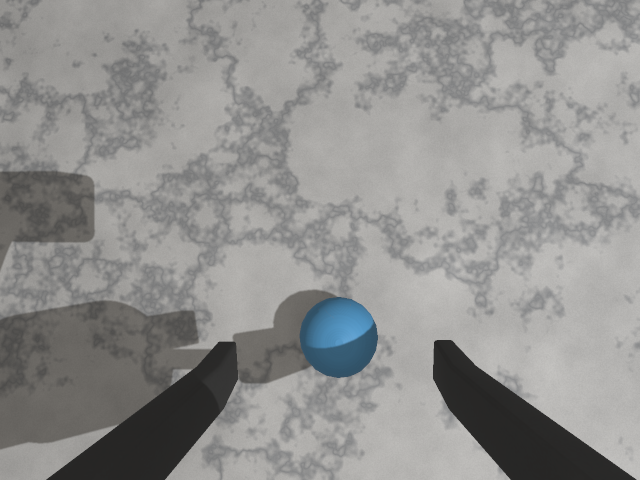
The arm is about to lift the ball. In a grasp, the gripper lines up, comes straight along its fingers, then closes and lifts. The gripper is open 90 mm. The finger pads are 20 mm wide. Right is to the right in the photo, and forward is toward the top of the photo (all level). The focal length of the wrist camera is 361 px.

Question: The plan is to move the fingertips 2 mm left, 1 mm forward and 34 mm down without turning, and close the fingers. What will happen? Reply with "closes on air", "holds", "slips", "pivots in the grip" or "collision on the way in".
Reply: holds

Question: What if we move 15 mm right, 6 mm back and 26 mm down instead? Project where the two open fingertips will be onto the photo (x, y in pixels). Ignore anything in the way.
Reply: (277, 361) and (448, 360)

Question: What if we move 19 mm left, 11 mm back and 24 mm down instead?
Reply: (213, 371) and (384, 371)

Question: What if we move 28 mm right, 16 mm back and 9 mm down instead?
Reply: (299, 392) and (488, 392)

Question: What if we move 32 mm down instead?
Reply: (252, 347) and (417, 347)

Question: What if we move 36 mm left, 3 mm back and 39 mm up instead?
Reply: (108, 392) and (359, 392)

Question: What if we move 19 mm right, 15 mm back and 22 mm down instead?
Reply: (283, 381) and (459, 380)

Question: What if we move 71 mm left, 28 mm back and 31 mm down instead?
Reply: (123, 398) and (287, 398)

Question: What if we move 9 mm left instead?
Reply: (217, 361) and (413, 360)
